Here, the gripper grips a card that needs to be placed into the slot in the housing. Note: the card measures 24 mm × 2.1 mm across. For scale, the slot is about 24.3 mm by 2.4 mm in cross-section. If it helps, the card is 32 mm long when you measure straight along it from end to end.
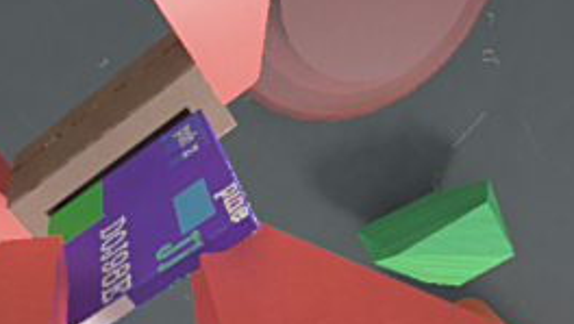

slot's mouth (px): (118, 168)
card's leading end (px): (125, 171)
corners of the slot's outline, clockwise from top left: (44, 212), (186, 106), (196, 120), (55, 224)
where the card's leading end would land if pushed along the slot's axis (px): (122, 155)
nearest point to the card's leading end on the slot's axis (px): (121, 184)

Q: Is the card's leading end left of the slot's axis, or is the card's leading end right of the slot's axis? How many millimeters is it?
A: right, 0.9 mm

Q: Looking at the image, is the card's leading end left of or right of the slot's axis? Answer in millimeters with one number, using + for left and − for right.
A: -0.9

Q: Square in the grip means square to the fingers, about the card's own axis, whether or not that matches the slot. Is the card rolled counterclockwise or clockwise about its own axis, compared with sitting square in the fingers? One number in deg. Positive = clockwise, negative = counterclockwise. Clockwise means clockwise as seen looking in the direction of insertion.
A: -32.0

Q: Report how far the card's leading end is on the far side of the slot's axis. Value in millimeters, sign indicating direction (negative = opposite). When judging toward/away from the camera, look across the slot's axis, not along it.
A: -1.6

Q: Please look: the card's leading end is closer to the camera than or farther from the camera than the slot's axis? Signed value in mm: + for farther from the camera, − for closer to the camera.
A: -1.6
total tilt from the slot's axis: 1.7 degrees
